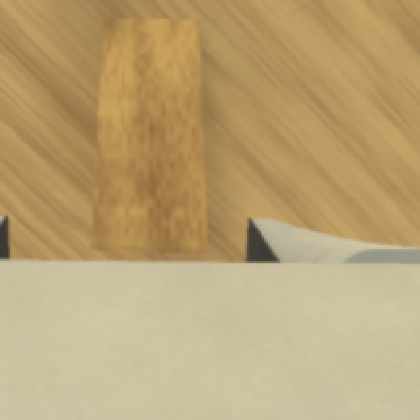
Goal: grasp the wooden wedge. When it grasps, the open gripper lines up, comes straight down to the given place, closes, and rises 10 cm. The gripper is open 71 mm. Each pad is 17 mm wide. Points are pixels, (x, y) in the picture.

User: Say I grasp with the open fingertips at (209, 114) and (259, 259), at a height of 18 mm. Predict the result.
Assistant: A finger hits the wooden wedge on the way in.
